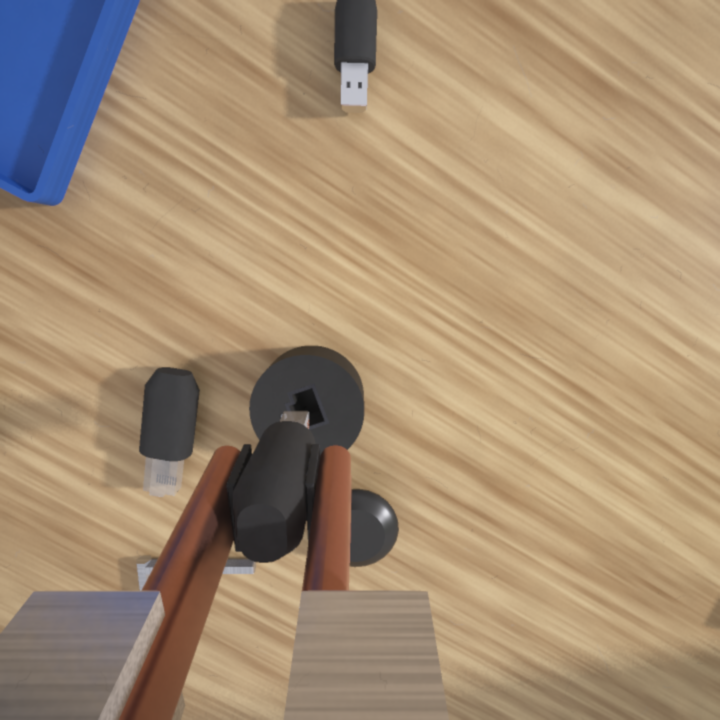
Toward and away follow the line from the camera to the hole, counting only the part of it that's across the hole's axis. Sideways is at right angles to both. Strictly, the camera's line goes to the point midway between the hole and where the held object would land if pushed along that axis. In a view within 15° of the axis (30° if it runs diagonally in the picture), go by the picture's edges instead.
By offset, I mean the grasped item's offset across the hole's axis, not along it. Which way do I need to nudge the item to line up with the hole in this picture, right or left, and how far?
Right, 1 mm
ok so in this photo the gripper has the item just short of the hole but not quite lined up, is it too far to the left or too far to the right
too far to the left
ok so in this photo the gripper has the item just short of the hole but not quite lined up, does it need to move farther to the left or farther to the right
farther to the right
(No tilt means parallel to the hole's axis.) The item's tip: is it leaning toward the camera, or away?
toward
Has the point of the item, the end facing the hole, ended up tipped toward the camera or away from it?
Toward the camera
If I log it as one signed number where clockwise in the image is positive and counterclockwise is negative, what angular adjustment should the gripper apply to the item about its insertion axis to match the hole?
-19°
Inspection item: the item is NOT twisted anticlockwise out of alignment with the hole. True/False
True
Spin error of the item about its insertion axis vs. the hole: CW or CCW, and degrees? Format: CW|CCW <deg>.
CW 19
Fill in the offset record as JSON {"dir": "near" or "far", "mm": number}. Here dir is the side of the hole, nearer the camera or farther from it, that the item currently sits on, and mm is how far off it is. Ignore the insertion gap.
{"dir": "near", "mm": 2}
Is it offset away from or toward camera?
Toward
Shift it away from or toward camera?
Away
